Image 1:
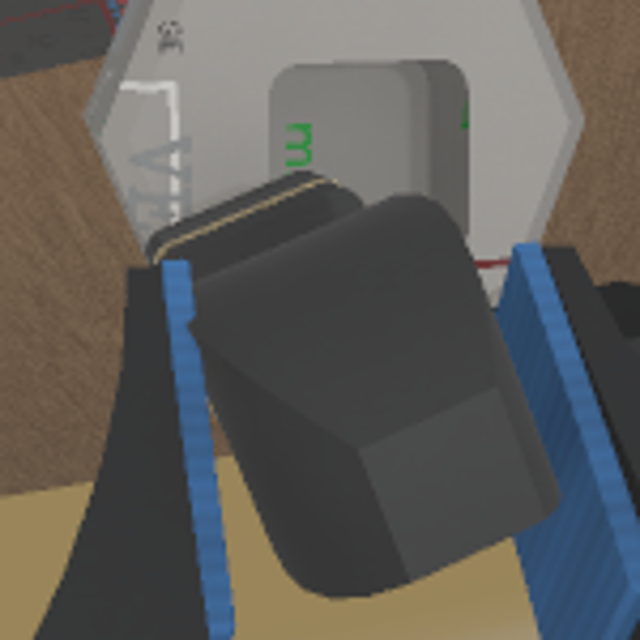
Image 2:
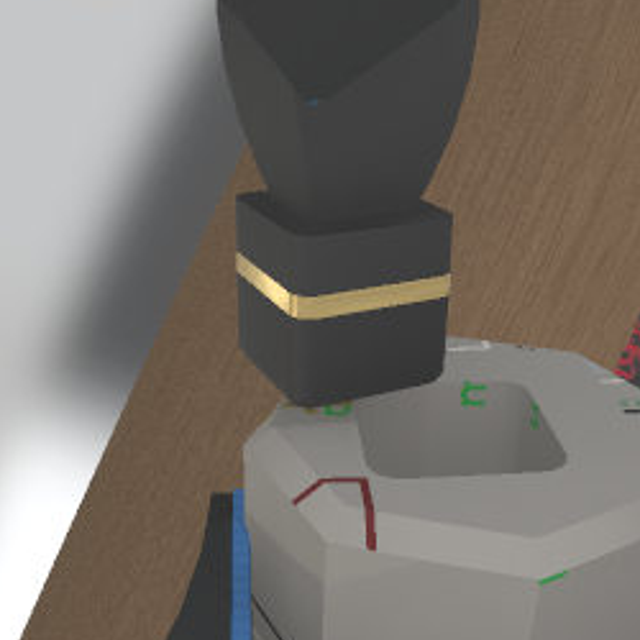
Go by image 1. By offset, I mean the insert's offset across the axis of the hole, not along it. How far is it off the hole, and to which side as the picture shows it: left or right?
11.2 mm to the left
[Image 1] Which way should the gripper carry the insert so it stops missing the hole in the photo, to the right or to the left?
It should carry it to the right.
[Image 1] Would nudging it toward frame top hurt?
No
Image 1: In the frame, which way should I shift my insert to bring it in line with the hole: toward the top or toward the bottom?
top
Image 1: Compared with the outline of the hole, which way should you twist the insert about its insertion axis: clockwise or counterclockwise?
Twist it clockwise.
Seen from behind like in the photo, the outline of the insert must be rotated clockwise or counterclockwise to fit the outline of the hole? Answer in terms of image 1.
clockwise
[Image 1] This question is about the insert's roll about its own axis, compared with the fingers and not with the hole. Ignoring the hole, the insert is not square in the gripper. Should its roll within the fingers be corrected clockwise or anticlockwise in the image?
Clockwise
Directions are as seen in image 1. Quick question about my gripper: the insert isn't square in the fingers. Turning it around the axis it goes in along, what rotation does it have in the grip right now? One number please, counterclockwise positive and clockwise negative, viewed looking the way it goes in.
21°
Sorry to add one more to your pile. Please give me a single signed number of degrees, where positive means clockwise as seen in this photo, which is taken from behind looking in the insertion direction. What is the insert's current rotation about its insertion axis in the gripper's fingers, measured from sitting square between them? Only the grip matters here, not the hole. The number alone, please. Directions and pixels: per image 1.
-21
